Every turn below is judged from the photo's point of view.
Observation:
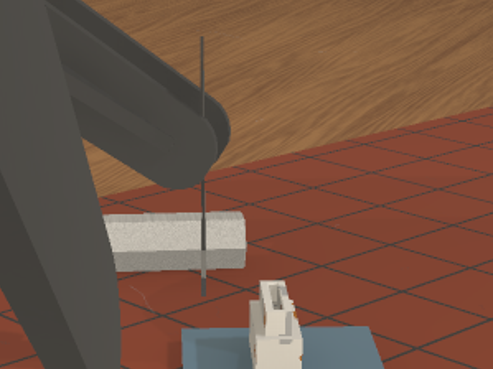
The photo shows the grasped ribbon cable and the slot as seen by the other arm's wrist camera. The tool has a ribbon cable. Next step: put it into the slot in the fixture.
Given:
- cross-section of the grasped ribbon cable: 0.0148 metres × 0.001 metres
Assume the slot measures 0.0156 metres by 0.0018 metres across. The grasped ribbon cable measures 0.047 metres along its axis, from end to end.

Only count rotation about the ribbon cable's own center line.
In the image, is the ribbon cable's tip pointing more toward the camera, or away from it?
away
